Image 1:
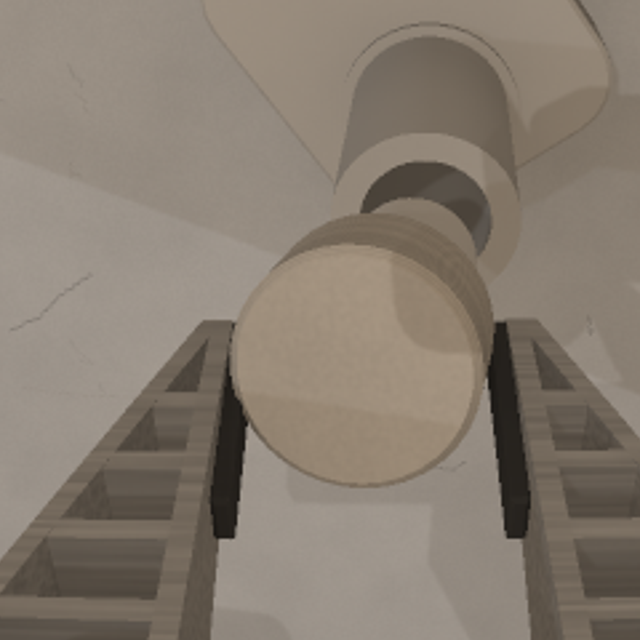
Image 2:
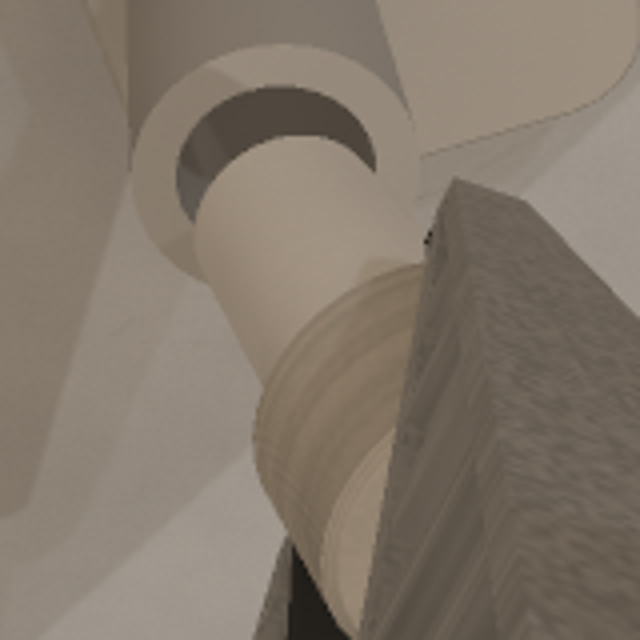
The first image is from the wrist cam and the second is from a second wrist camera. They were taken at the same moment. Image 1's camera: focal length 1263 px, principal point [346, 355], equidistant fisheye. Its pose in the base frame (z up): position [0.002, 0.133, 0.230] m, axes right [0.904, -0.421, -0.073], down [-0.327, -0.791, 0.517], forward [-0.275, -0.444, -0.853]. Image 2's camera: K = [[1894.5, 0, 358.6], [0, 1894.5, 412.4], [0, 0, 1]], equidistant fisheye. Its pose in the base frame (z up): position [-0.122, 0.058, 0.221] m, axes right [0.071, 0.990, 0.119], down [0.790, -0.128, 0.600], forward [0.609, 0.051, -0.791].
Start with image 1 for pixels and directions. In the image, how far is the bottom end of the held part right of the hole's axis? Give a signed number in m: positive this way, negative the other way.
-0.001
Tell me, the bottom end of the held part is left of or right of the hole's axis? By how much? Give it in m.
0.001 m left
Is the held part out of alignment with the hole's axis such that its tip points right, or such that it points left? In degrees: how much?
6° right
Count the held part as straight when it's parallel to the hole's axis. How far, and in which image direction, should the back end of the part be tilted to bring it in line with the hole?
6° to the right
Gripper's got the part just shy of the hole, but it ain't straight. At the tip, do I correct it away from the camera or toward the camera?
Toward
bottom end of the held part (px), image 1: [413, 260]
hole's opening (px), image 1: [425, 222]
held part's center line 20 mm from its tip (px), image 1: [391, 300]
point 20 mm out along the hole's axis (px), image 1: [422, 287]
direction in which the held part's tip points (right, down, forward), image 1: [0.18, -0.32, 0.93]
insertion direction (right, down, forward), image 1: [0.07, -0.52, 0.85]
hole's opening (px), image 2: [276, 175]
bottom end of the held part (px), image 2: [287, 223]
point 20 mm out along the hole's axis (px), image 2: [295, 290]
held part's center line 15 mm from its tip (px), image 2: [345, 307]
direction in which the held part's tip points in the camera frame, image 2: [-0.35, -0.54, 0.76]
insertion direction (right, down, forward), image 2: [-0.12, -0.60, 0.79]
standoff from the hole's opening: 0.011 m
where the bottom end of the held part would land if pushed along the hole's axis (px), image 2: [276, 160]
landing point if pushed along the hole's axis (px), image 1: [415, 224]
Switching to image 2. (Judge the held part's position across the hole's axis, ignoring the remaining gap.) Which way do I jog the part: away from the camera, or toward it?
away
